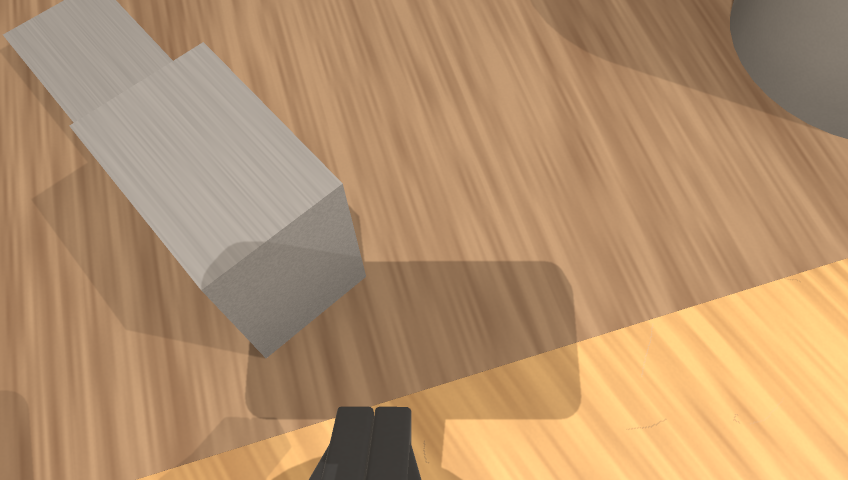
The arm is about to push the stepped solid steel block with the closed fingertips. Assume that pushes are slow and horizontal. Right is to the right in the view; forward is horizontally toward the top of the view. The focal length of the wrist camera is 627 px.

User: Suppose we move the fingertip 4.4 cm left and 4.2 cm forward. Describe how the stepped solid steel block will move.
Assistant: It slides, and turns clockwise by about 10° (seen from above).
